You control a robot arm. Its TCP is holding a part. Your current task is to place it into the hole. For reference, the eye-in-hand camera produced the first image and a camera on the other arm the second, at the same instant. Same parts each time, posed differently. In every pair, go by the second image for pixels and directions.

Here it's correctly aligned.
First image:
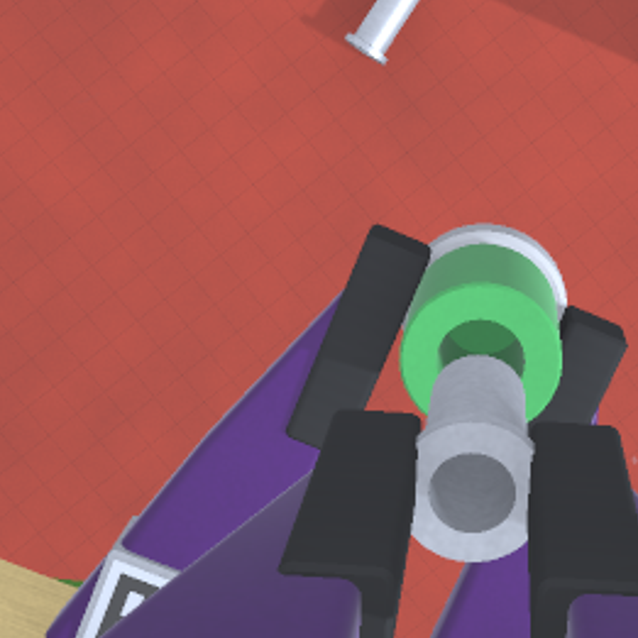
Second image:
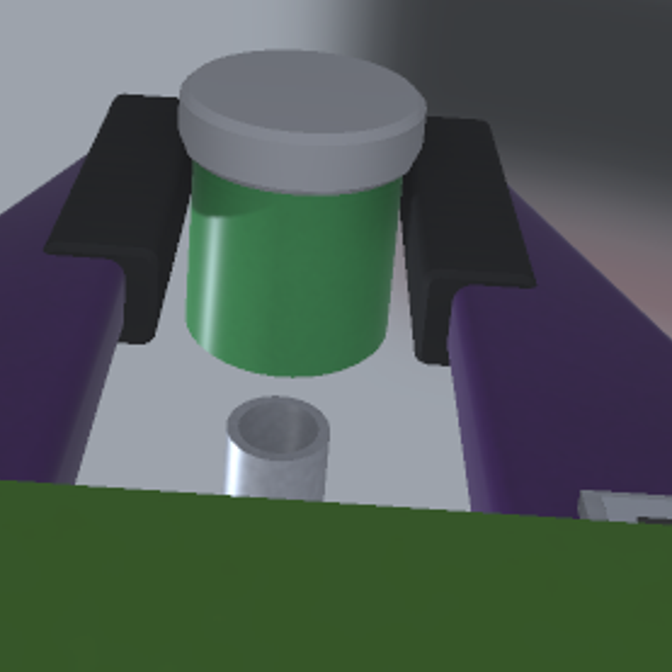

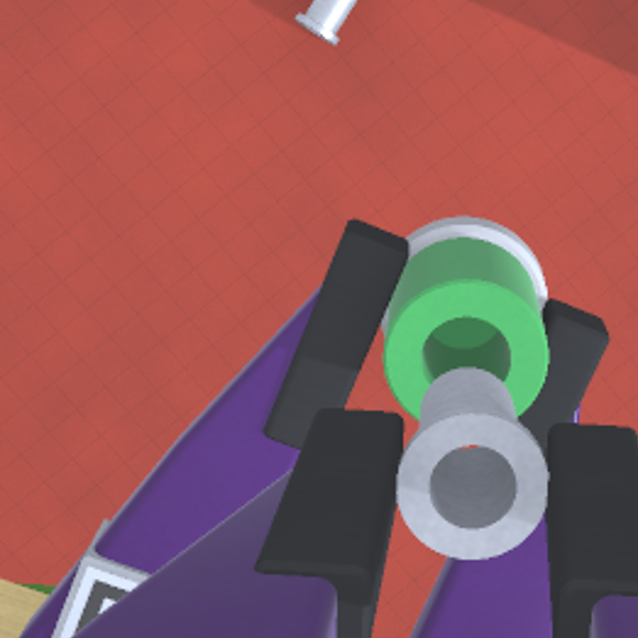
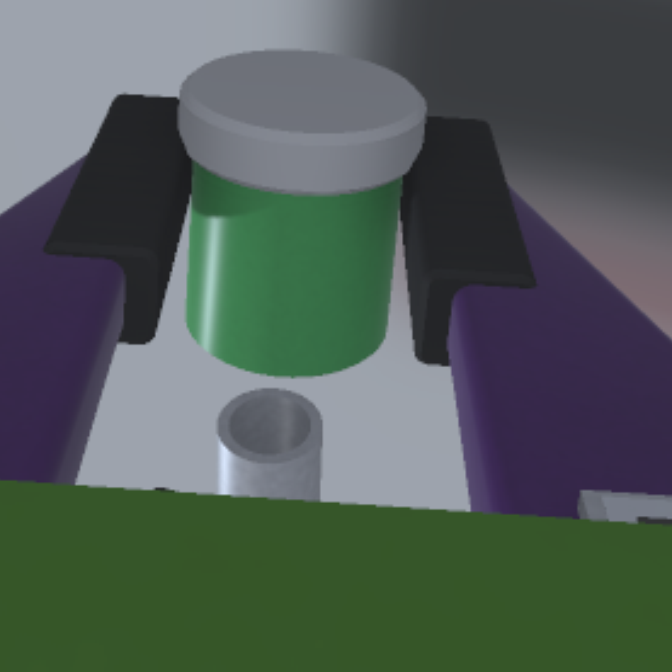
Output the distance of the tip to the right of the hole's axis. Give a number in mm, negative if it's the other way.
-0.9
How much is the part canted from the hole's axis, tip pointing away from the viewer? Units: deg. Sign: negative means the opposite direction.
-6
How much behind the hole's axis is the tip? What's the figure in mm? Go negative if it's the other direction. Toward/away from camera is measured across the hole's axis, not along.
-2.2
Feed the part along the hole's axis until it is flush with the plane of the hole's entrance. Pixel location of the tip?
(276, 332)
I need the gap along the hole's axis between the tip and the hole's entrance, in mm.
10.1 mm

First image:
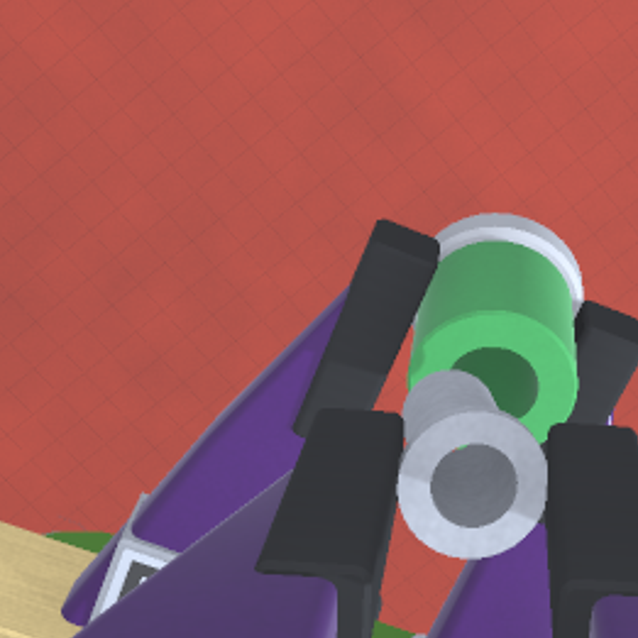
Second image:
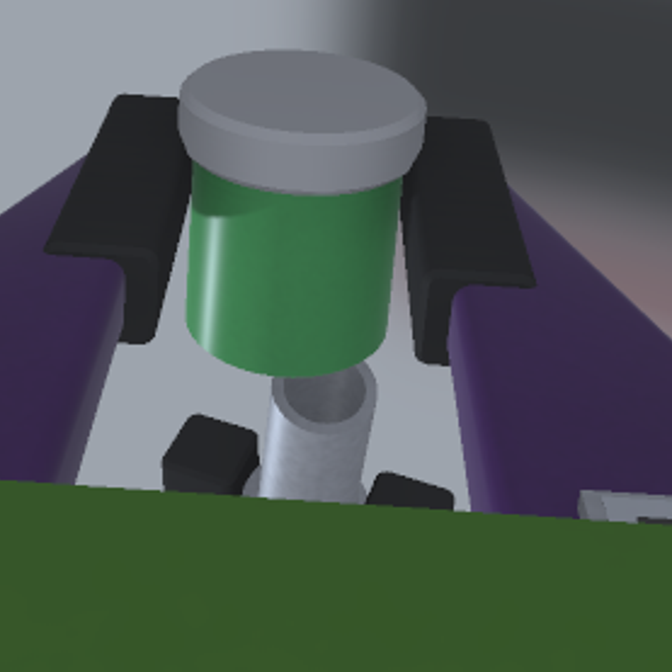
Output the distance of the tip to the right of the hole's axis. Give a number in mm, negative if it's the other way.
4.2
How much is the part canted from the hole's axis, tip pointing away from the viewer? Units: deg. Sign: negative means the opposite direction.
-19
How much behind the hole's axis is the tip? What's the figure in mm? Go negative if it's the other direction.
-1.8
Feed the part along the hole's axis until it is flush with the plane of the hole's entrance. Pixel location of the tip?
(329, 334)
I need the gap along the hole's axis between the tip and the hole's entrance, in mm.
5.8 mm

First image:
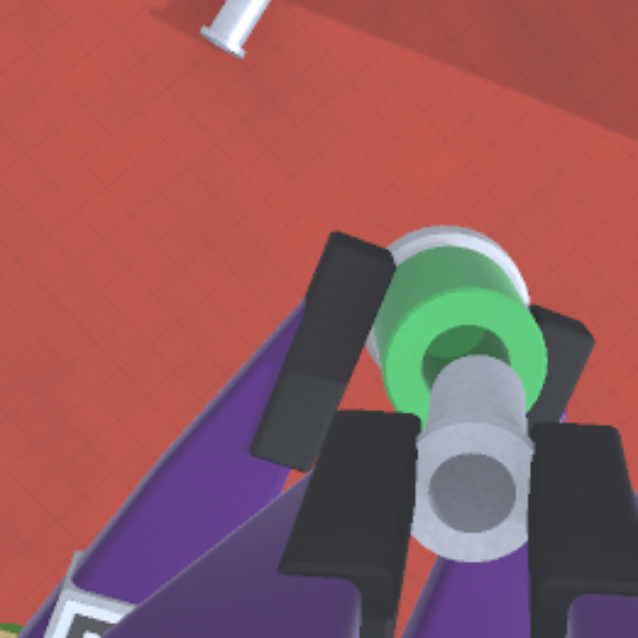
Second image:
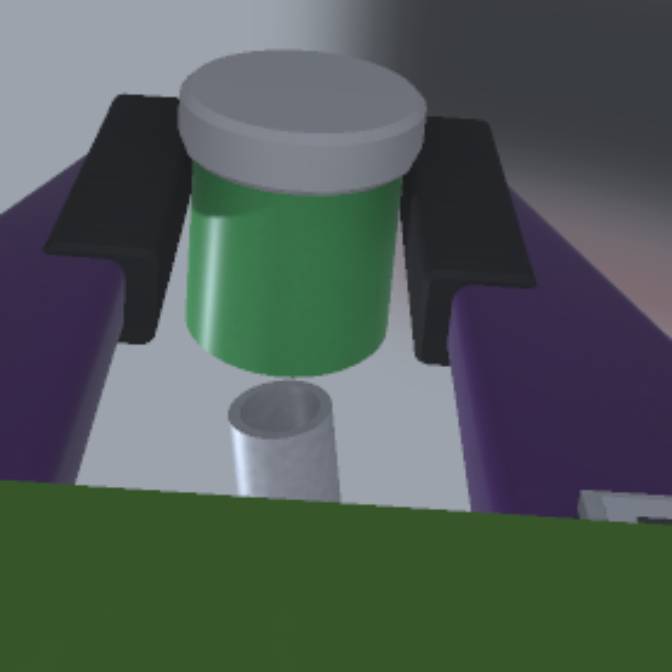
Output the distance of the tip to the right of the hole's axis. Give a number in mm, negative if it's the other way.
0.0
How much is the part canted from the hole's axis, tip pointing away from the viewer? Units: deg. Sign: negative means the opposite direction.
3
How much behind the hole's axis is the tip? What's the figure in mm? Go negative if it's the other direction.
0.0
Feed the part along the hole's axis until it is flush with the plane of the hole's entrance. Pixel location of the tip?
(286, 321)
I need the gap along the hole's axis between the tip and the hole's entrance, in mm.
9.8 mm
